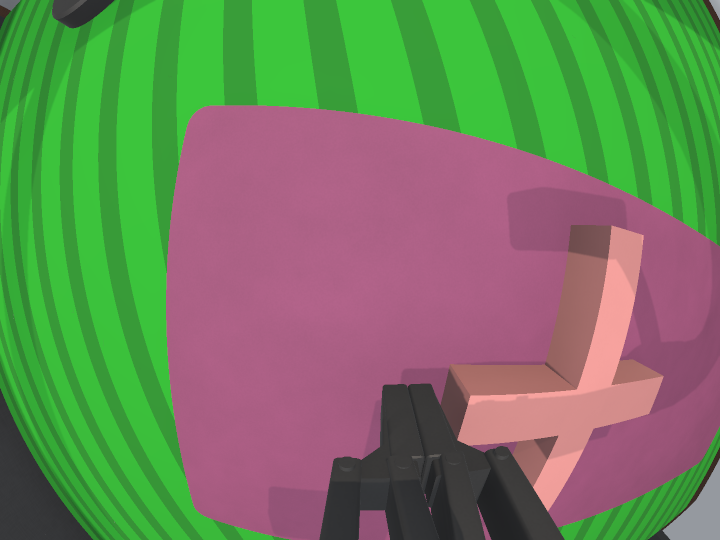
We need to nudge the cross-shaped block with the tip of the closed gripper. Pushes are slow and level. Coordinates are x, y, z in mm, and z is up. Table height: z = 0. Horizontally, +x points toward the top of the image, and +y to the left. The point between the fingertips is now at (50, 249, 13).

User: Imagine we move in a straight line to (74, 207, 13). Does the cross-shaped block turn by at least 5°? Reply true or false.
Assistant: true

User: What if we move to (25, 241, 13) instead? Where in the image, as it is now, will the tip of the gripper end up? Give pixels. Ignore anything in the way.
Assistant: (419, 447)

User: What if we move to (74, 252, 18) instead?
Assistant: (401, 354)
